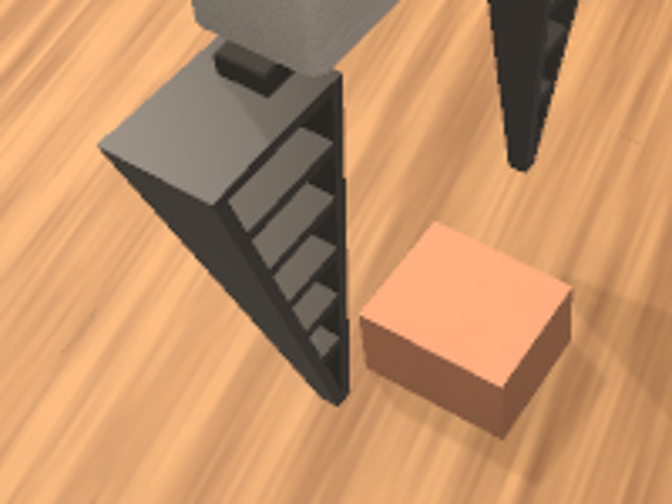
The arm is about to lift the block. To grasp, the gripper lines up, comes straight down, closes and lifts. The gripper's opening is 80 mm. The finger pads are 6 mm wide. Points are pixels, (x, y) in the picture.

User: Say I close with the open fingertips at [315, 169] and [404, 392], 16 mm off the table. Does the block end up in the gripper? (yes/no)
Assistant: no
